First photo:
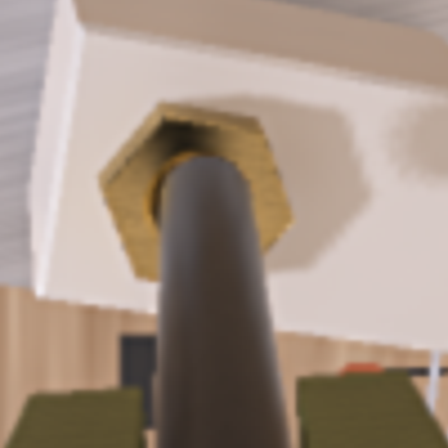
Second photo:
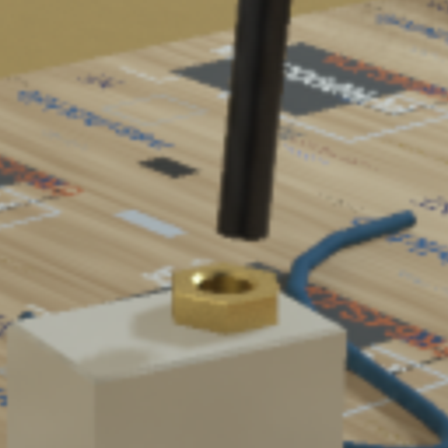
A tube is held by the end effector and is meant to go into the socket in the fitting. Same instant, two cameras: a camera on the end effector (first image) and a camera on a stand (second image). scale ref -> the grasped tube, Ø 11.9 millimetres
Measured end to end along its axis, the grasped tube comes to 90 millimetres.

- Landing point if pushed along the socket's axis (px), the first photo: (195, 173)

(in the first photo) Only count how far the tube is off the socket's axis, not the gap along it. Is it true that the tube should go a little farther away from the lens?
Yes

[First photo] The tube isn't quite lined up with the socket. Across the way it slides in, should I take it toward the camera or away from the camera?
away
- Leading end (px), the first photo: (206, 201)
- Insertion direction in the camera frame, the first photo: [-0.18, -0.41, 0.89]
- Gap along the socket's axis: 12.8 mm
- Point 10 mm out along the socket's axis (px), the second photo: (226, 240)
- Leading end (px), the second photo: (242, 233)
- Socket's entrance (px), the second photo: (225, 282)
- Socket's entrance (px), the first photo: (199, 206)
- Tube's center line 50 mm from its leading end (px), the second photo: (263, 13)
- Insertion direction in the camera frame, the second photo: [-0.01, 0.96, 0.28]
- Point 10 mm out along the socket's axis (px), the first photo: (208, 229)
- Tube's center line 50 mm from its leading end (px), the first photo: (217, 354)
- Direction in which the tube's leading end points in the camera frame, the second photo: [-0.08, 0.97, 0.22]

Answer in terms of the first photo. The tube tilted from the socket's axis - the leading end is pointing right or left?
Right

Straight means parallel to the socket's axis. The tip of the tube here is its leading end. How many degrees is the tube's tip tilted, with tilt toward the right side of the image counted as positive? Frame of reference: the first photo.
5.5°
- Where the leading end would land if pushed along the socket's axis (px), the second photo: (241, 287)

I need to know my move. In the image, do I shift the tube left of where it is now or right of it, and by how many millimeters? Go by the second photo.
Left of it, 3.6 mm

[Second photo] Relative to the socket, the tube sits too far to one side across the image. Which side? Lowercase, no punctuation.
right
